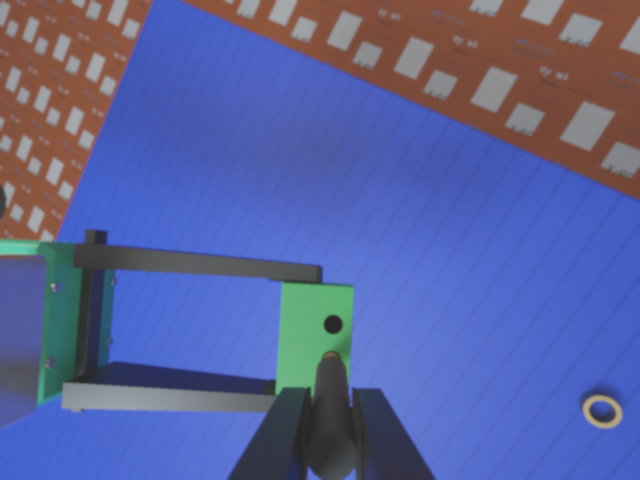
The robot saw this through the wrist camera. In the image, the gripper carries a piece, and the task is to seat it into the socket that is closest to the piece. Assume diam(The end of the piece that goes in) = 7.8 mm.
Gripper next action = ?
It's lined up and straight, so slide it straight in.
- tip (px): (331, 360)
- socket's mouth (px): (331, 360)
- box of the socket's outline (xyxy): [321, 351, 340, 370]
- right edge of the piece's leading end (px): (340, 360)
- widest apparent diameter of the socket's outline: 19 px
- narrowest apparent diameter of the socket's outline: 19 px
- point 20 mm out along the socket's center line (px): (331, 376)
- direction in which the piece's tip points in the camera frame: [0.03, 0.04, 1.00]
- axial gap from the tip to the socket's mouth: 0.2 mm
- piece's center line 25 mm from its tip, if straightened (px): (331, 380)
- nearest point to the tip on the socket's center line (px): (331, 360)
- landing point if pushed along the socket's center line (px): (331, 360)
